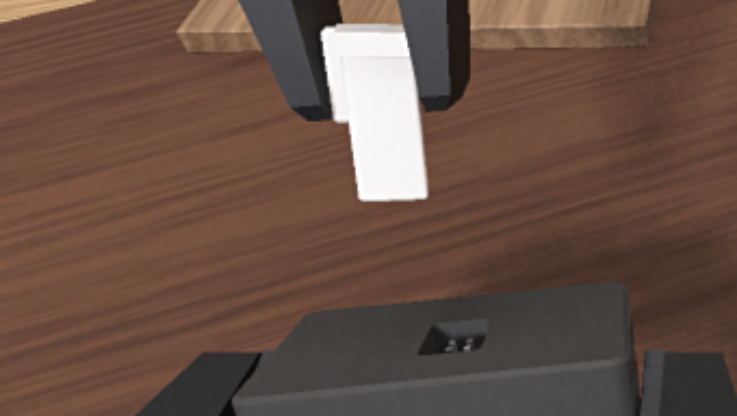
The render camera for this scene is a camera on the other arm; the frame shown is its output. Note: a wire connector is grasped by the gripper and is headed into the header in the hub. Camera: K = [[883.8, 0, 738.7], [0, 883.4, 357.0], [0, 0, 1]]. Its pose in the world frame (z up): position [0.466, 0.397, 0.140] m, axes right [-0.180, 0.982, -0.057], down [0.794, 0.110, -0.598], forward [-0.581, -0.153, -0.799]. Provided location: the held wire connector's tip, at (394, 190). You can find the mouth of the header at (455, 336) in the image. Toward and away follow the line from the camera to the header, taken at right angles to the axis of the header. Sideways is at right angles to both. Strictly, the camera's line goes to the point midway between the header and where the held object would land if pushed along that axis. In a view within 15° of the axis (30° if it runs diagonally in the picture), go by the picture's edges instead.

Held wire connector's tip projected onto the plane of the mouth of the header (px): (430, 349)
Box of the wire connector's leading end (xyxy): [359, 179, 429, 203]

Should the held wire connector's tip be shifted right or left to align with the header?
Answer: Right

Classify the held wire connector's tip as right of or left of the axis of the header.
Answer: Left
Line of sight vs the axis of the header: 69 degrees
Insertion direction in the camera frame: [0.06, 0.91, 0.42]
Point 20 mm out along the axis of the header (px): (419, 162)
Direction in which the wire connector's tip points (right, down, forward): [-0.04, 0.91, 0.41]

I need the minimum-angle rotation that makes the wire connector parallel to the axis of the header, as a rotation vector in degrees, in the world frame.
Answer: [5, 2, 3]

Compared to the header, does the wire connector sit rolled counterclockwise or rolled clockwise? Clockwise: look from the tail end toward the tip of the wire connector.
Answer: Counterclockwise

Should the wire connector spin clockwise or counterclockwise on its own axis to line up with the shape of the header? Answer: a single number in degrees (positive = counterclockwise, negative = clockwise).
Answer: -13

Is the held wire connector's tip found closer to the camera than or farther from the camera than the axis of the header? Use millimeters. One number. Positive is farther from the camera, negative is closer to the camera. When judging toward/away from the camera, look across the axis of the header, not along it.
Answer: -2.7

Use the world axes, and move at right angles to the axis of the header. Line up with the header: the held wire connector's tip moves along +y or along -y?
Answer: +y
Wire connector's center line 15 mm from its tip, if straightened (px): (359, 36)

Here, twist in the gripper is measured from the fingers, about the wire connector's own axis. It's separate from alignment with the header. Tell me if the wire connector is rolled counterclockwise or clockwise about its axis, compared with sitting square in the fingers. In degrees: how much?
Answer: Counterclockwise, 13 degrees

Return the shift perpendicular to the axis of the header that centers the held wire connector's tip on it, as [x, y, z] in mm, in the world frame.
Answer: [-3.4, 1.1, -1.7]
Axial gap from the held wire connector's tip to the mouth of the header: 18.0 mm

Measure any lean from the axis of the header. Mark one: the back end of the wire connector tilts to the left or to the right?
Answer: right

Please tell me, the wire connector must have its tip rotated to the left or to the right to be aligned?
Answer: To the right.
